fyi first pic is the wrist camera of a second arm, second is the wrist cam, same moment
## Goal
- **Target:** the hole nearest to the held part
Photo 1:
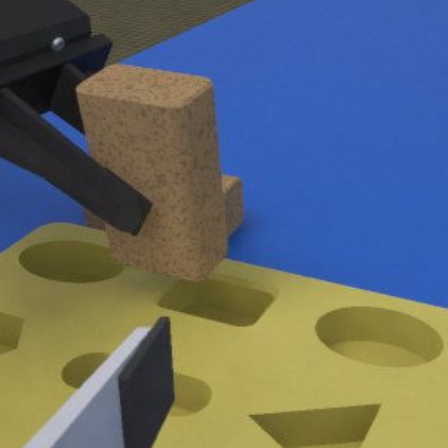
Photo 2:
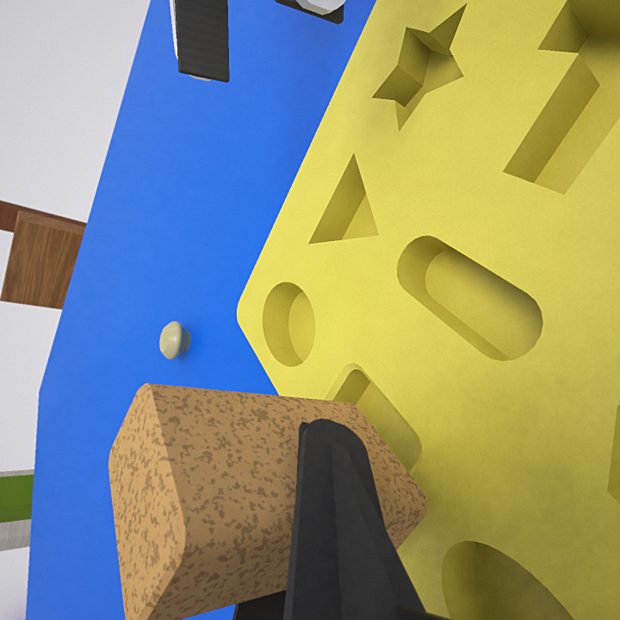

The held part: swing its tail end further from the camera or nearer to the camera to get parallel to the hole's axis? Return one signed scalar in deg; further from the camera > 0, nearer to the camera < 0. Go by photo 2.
2
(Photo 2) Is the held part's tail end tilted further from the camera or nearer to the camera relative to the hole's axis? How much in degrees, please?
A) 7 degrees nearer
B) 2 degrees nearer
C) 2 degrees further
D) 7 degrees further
B
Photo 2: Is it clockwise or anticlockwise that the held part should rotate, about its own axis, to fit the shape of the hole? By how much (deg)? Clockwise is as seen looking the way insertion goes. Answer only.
clockwise, 1 degree
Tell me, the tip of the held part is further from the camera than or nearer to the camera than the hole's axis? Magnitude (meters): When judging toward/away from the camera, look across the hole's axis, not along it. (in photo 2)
nearer, 0.0109 m
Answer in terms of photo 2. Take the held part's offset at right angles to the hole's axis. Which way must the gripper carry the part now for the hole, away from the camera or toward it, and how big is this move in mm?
Away from the camera, 10.9 mm.
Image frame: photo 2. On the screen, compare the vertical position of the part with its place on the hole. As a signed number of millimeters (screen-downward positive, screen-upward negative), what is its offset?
+12.7 mm
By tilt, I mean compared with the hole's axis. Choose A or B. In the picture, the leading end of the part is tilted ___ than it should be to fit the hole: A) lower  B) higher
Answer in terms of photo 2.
A
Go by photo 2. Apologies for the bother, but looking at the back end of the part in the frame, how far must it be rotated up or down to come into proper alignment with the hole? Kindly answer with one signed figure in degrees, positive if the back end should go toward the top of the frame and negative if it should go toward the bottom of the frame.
-2°
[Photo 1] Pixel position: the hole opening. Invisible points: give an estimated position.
(215, 295)
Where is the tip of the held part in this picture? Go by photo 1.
(171, 256)
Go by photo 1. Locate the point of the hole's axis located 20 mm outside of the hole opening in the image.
(212, 247)
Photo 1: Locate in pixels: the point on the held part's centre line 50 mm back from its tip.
(150, 121)
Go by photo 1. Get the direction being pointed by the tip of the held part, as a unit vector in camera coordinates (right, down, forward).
[-0.01, 0.74, 0.67]
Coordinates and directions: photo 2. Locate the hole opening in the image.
(363, 429)
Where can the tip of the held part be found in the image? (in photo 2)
(365, 475)
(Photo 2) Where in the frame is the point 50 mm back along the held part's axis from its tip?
(197, 487)
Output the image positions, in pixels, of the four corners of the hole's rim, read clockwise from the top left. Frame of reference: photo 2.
(351, 363), (422, 449), (378, 506), (319, 414)
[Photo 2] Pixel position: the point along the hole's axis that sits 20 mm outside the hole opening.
(316, 431)
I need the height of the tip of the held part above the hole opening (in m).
0.0126 m
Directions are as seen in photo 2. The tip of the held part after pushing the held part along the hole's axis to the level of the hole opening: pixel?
(395, 471)
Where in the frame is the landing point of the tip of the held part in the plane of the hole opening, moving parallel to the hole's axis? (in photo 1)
(174, 286)
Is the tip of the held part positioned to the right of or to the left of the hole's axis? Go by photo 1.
left
